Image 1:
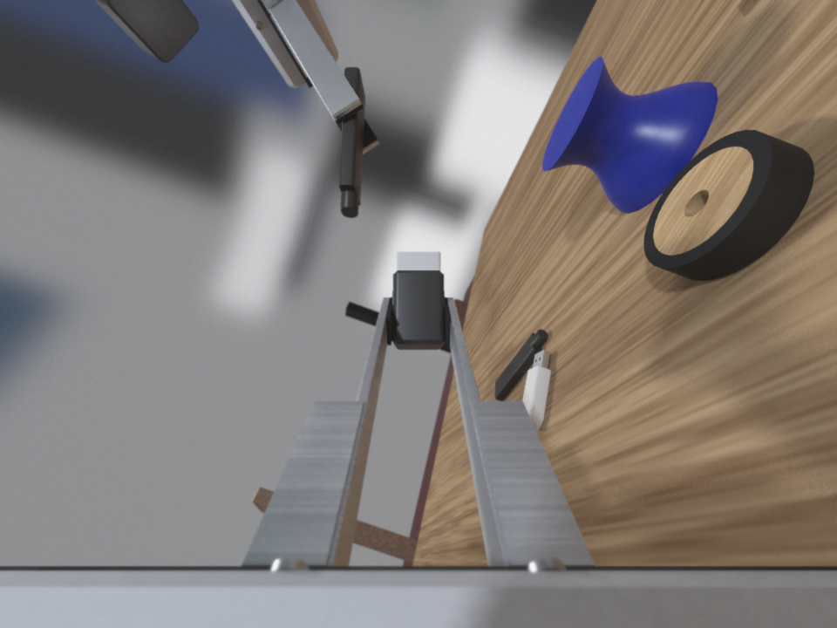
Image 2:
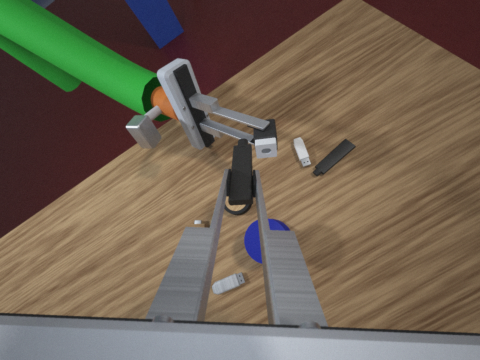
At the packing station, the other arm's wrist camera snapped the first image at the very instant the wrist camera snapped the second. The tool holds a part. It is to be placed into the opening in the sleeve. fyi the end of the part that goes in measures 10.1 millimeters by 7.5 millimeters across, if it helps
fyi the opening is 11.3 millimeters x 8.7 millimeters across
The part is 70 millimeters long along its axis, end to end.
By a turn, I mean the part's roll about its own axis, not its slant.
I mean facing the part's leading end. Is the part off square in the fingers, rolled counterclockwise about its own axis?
no
